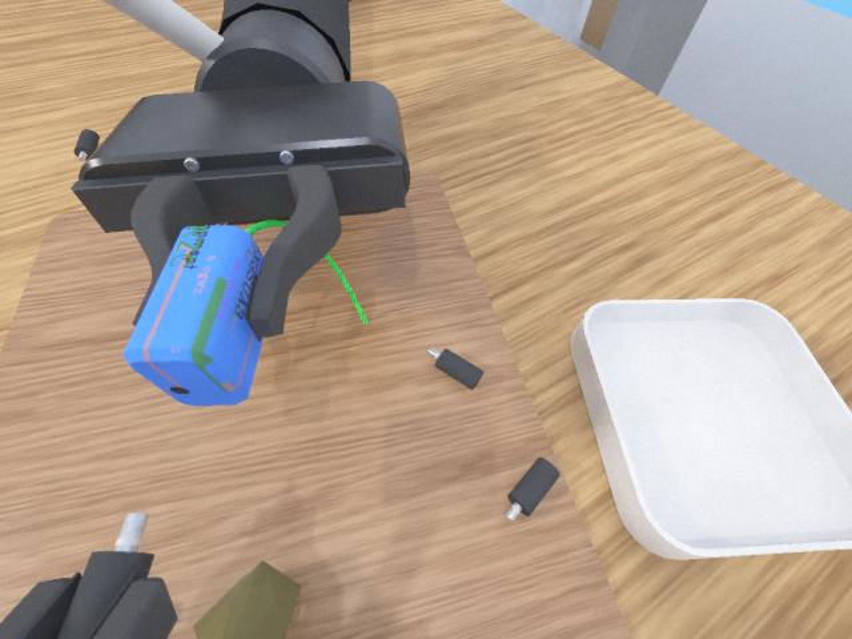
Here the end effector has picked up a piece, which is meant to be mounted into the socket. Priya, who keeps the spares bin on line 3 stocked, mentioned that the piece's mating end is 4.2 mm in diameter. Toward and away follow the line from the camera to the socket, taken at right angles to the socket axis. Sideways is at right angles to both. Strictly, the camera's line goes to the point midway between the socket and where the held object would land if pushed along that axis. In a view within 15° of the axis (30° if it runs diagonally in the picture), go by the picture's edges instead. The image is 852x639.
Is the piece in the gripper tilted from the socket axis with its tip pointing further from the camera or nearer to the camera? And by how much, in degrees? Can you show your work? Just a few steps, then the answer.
If it were straight, the piece would be seen about 83° from end-on
It's seen about 82° from end-on
Its back end leans 83 - 82 = 1° nearer to the camera, so its tip points further from the camera
Final answer: Further, 1°
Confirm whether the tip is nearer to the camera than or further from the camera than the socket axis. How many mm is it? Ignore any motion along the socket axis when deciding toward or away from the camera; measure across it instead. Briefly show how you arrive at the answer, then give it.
Tip at [138, 514], socket at [179, 390]
Gap along the axis ≈ 30.0 mm
Pushed straight in, it lands at [184, 385]
Its miss has a component of 6.6 px nearer to the camera
Scale that way ≈ 1.44 px/mm
Offset = 6.6 / 1.44 = 4.6 mm
Final answer: Nearer, 4.6 mm
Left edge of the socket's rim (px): [169, 388]
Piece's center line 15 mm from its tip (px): [107, 600]
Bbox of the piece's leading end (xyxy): [127, 512, 149, 515]
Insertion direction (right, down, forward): [0.00, -0.83, 0.56]
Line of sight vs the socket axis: 70°
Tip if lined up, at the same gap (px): [133, 516]
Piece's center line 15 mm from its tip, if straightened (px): [107, 600]
